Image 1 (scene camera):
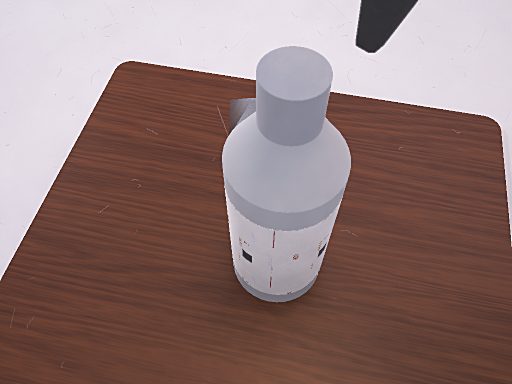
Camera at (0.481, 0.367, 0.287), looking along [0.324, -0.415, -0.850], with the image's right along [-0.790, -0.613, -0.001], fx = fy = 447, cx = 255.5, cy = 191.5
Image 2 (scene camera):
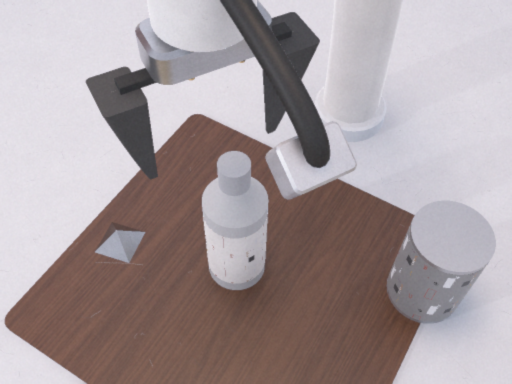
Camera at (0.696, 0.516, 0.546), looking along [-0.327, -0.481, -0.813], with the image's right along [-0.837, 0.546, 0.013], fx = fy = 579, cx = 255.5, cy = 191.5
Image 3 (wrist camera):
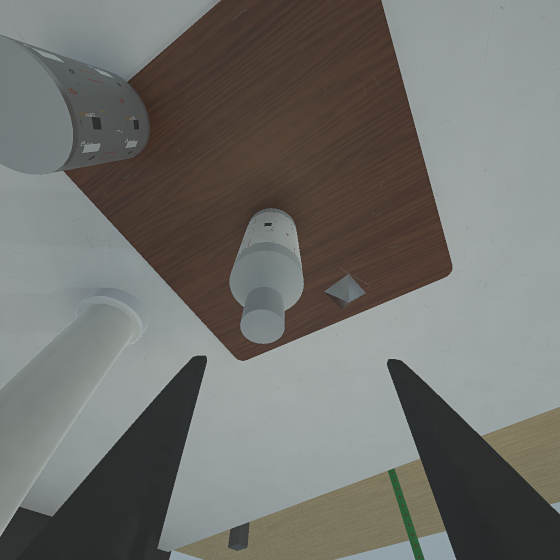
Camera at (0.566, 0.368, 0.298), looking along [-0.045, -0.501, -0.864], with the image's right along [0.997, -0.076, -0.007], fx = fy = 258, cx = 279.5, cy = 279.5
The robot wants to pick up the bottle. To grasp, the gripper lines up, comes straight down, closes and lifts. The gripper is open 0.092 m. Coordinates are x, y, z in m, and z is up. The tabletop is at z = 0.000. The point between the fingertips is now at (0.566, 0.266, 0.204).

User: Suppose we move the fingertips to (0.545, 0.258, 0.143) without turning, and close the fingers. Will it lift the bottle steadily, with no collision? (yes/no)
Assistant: yes

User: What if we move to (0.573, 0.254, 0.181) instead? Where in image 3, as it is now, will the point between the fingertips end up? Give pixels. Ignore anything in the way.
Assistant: (307, 343)

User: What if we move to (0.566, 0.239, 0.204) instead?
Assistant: (299, 393)

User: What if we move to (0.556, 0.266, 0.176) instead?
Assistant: (278, 324)

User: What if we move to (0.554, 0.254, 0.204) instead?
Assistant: (275, 377)

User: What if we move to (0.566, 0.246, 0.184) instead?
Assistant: (296, 357)

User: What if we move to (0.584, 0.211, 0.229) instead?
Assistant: (338, 466)

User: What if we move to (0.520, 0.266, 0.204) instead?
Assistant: (208, 364)

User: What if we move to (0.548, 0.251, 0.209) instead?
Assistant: (265, 387)
